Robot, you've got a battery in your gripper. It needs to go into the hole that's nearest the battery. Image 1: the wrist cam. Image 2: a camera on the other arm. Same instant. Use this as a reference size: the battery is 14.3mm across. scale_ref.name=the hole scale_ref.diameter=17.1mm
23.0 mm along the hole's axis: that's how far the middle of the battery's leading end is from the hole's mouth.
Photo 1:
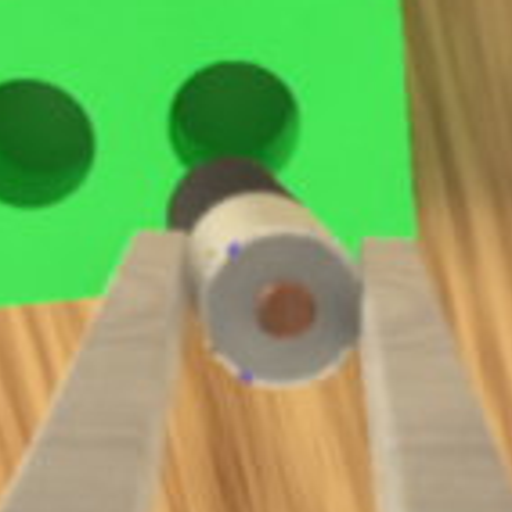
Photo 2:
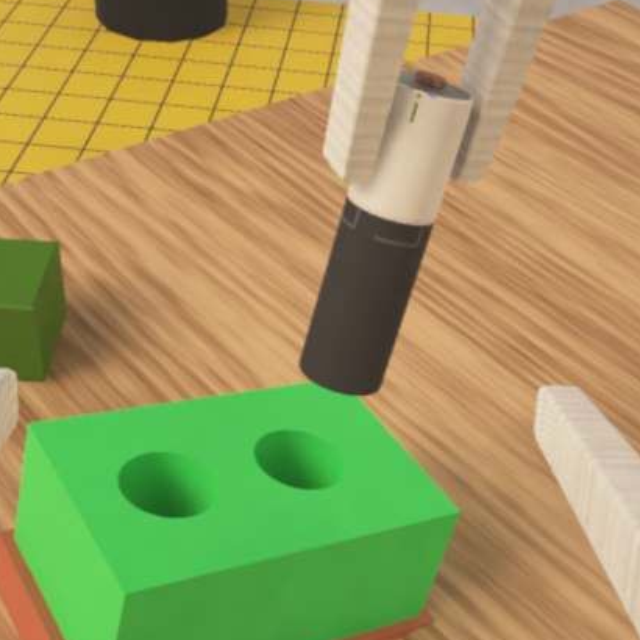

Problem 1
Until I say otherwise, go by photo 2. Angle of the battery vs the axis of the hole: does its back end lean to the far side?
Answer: yes

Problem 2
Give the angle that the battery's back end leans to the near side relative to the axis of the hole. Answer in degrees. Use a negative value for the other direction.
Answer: -8

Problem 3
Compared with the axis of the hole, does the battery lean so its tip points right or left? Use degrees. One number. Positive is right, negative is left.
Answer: -1

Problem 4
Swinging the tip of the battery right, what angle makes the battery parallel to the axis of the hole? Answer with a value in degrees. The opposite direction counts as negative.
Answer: +1

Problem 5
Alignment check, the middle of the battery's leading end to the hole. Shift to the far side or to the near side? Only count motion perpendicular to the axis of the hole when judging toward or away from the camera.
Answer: far side
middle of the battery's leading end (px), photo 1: (227, 217)
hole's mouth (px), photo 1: (234, 125)
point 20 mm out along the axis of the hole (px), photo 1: (237, 159)
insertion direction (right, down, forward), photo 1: [-0.11, -0.26, 0.96]
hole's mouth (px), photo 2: (300, 459)
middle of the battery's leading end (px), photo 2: (339, 376)
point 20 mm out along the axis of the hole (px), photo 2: (325, 369)
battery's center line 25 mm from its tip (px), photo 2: (381, 238)
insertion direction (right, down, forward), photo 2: [-0.25, 0.81, 0.53]
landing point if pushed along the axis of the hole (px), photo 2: (308, 481)
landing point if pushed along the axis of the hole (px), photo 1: (226, 172)

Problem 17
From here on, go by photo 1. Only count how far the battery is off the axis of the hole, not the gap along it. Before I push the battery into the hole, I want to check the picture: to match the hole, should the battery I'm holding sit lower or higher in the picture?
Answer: higher

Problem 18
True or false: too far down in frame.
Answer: True
